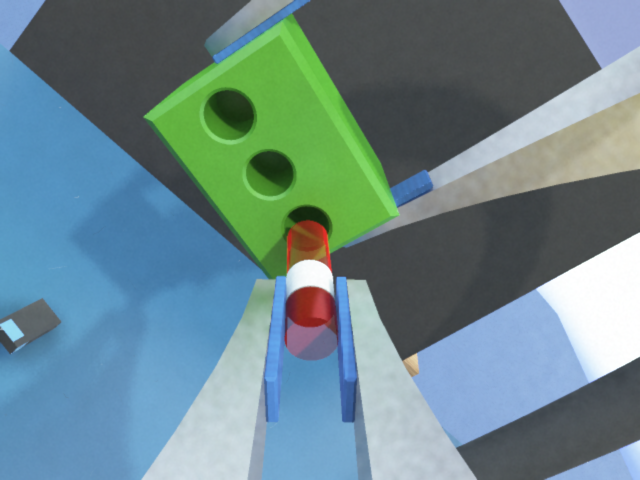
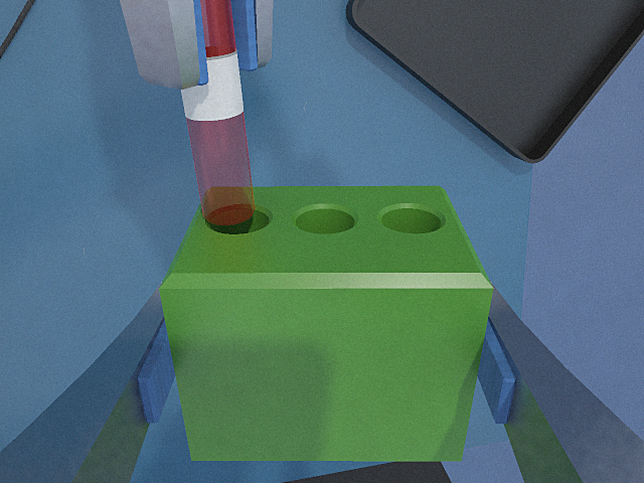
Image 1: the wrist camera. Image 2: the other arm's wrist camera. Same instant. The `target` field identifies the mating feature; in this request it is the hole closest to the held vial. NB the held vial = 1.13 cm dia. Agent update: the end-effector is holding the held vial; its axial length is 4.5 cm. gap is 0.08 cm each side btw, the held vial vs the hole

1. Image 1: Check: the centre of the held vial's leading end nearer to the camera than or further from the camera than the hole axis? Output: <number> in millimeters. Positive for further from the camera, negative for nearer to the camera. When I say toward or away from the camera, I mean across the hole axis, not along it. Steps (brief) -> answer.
Image 1: tip at [307, 237], hole at [306, 228]
Image 2: tip at [229, 214], hole at [239, 218]
Let g be the gap along the axis, d the offset away from image 1's camera, and s the offset to the right in image 1
s ≈ 0.3 mm
In image 1 it looks 2.4 mm out along the axis: 0.43 g + 0.9 d = 2.4
In image 2 it looks 1.0 mm out along the axis: 0.9 g + 0.31 d - 0.32 s = 1.0
Solving: g = 0.4 mm, d = 2.5 mm
Final answer: 2.5
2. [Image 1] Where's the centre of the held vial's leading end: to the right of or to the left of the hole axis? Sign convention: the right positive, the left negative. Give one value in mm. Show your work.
Tip at [307, 237], hole at [306, 228]
Gap along the axis ≈ 0.3 mm
Pushed straight in, it lands at [307, 236]
Its miss has a component of 1.0 px to the right
Scale that way ≈ 3.55 px/mm
Offset = 1.0 / 3.55 = 0.3 mm
Final answer: 0.3
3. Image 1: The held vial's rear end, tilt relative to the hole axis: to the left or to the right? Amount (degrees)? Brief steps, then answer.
Tip at [307, 237]
30 mm back along its center line: [310, 297]
If it were straight, that would be at [306, 294]
The difference has a component of 3.9 px to the right
At about 4.32 px/mm, that's 3.9 / 4.32 = 0.9 mm
Its rear end leans asin(0.9 / 30) = 2° that way, so its tip points to the left
Final answer: Right, 2 deg
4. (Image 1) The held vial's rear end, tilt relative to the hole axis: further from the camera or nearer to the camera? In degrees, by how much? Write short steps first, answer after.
Tip at [307, 237]
30 mm back along its center line: [310, 297]
If it were straight, that would be at [306, 294]
The difference has a component of 2.7 px further from the camera
At about 3.65 px/mm, that's 2.7 / 3.65 = 0.7 mm
Its rear end leans asin(0.7 / 30) = 1° that way, so its tip points nearer to the camera
Final answer: Further, 1 deg
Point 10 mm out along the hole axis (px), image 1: [306, 244]
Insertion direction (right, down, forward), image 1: [0.00, -0.45, 0.89]
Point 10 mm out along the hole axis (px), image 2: [235, 175]
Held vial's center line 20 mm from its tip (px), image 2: [216, 125]
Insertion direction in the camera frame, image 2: [0.01, 0.87, 0.49]
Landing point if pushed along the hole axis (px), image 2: [229, 215]
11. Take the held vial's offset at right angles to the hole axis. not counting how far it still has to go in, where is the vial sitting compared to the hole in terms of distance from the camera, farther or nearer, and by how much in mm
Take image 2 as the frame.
farther, 1.6 mm
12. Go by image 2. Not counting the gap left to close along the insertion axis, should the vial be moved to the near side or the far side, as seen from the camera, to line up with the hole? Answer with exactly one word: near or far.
near
